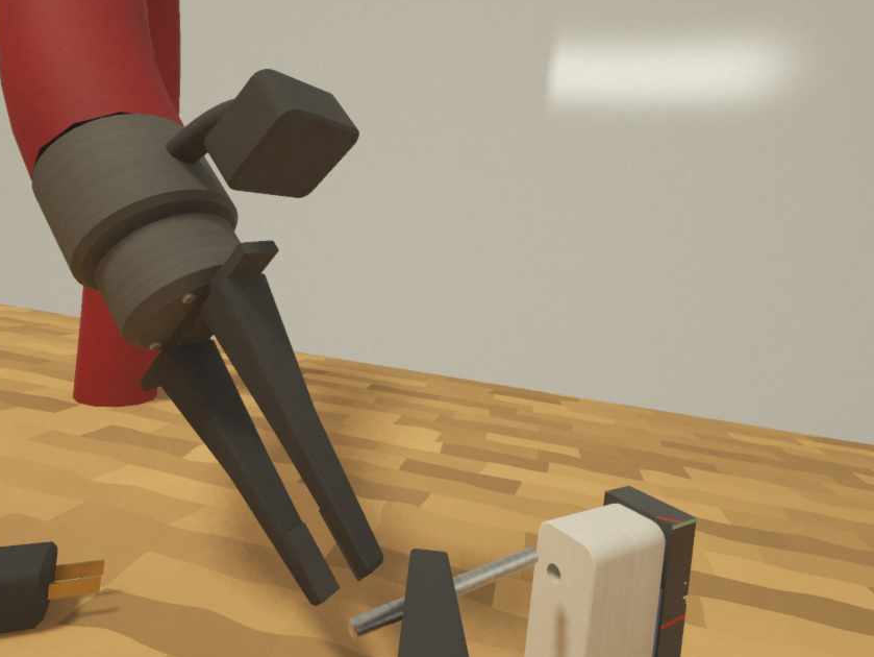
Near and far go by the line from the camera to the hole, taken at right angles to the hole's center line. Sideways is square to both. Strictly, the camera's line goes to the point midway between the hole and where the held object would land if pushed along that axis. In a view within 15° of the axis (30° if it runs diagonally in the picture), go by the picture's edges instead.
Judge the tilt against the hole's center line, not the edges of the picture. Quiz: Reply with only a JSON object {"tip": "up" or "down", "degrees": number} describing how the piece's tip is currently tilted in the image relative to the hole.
{"tip": "up", "degrees": 3}
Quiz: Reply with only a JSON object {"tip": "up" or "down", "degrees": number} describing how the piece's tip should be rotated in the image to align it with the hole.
{"tip": "down", "degrees": 3}
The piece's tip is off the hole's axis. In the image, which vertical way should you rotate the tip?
Down
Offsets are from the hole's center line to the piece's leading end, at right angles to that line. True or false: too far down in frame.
False
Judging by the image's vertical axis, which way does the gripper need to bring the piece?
Down
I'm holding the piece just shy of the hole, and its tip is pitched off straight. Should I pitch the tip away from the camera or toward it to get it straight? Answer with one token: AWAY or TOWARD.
AWAY
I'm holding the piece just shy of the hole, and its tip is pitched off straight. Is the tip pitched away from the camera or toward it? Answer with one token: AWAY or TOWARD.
TOWARD
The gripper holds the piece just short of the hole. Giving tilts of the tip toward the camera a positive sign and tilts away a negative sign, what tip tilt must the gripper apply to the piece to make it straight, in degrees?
-3°
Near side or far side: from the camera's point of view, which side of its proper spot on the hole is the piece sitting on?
Near side
